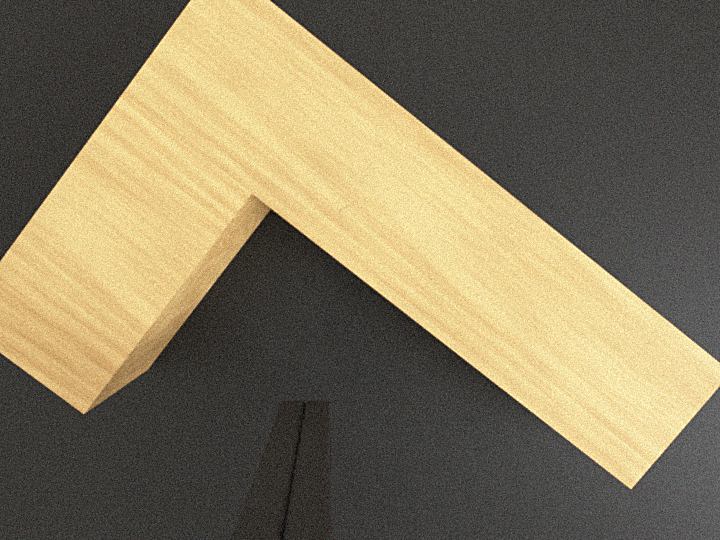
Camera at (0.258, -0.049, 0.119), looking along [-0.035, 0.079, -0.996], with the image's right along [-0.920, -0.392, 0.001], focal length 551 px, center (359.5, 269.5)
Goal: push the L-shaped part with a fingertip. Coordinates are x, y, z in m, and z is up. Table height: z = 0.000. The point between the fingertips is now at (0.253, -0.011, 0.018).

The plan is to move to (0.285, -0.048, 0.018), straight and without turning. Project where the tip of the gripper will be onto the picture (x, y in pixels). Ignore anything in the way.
(218, 164)

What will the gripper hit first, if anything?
The L-shaped part

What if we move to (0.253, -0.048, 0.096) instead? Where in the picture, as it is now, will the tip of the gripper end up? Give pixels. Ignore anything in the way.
(472, 286)

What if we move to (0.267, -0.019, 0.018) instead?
(252, 352)

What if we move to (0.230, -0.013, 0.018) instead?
(421, 457)

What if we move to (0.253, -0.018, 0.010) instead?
(325, 373)

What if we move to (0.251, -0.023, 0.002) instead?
(343, 348)
